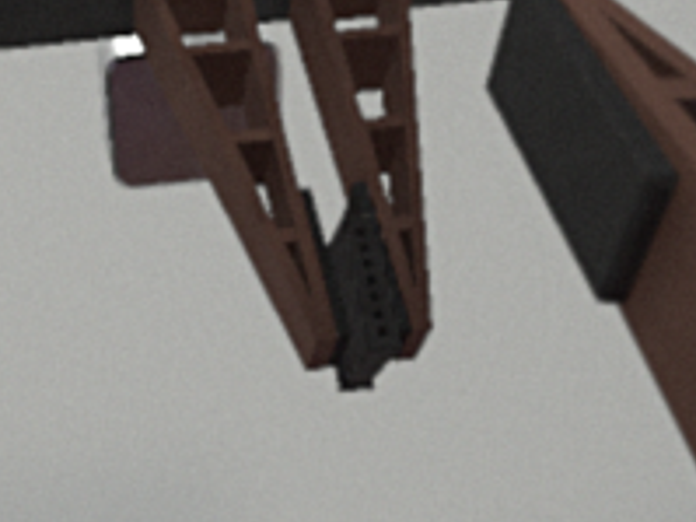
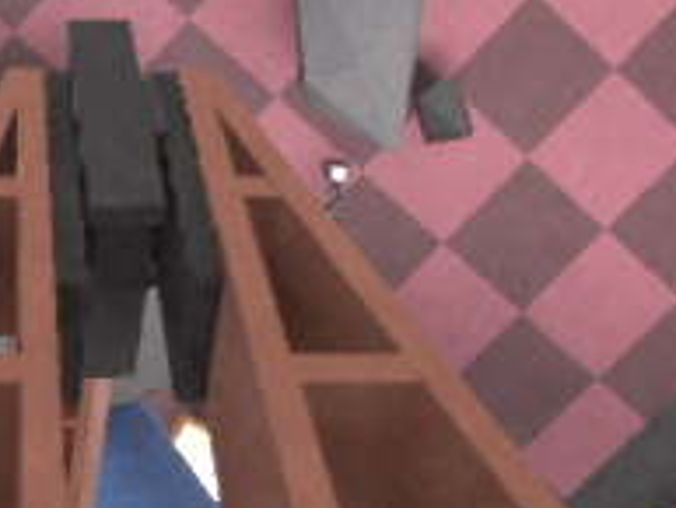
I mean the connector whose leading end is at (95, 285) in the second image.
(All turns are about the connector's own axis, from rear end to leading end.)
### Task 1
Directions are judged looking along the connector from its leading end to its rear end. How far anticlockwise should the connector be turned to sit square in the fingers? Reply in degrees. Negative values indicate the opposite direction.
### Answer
2.3
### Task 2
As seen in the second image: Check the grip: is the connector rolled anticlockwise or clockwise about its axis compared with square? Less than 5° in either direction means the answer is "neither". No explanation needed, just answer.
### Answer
neither
